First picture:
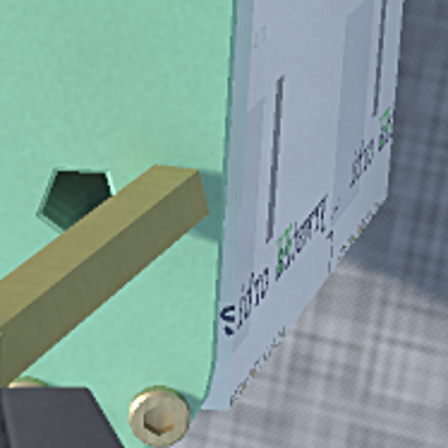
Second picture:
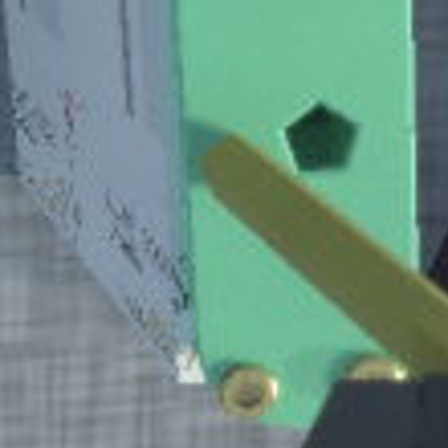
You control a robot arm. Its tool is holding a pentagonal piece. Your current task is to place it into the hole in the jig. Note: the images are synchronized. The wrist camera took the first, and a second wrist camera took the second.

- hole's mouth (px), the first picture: (80, 204)
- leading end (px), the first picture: (175, 196)
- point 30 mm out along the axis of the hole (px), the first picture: (54, 303)
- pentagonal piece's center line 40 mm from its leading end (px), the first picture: (29, 313)
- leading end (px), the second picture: (231, 165)
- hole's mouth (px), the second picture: (320, 140)
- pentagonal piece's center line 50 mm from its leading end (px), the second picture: (425, 328)
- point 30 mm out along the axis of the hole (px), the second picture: (351, 232)
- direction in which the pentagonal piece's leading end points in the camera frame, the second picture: [-0.41, -0.33, 0.85]
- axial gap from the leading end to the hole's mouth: 1 mm
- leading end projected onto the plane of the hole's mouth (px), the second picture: (230, 162)
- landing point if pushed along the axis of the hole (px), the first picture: (175, 193)
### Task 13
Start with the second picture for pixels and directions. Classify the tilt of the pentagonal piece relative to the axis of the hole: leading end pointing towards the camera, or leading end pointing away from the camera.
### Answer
towards
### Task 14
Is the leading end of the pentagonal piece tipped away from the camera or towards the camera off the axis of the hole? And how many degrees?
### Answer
towards, 4°
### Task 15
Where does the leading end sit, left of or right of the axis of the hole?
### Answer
left
